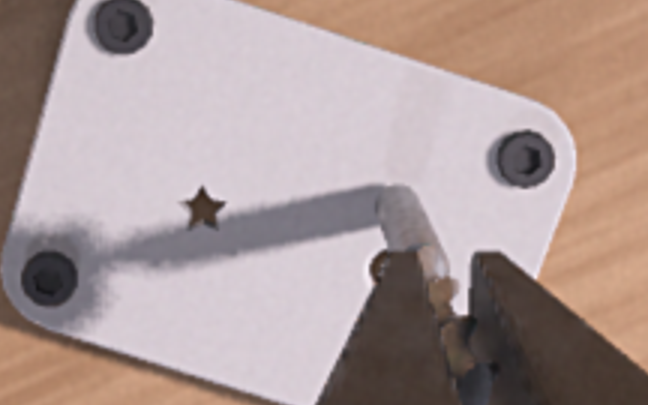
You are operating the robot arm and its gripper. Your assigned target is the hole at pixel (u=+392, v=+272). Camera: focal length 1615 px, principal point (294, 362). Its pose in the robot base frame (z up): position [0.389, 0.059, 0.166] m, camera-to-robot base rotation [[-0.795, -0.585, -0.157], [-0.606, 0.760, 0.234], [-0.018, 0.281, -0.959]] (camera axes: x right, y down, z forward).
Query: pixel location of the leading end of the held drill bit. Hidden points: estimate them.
(397, 205)
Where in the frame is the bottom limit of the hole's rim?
(392, 295)
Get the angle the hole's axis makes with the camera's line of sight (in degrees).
13°
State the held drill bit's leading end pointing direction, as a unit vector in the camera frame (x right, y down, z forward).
[-0.01, -0.28, 0.96]
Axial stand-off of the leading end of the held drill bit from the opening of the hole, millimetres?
Hard to tell when looking along the axis: probably 0 to 9 mm. A side view would help.
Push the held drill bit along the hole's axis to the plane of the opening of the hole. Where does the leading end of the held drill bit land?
(396, 201)
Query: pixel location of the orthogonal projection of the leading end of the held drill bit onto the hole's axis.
(393, 277)
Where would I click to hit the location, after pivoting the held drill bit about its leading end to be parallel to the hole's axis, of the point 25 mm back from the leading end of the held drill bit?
(410, 261)
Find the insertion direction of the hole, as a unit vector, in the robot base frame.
[0.00, 0.00, -1.00]
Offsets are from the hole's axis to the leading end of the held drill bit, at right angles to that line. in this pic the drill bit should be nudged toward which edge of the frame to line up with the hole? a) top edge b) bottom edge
b
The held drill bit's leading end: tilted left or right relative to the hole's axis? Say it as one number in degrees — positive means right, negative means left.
-2
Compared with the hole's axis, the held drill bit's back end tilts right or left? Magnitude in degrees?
right, 2°
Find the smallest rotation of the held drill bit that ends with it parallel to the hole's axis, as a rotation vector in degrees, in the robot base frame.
[-1, 2, 0]
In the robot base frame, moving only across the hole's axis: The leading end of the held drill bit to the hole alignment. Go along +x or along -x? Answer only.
-x
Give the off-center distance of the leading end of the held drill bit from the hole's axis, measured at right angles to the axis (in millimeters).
7.3 mm
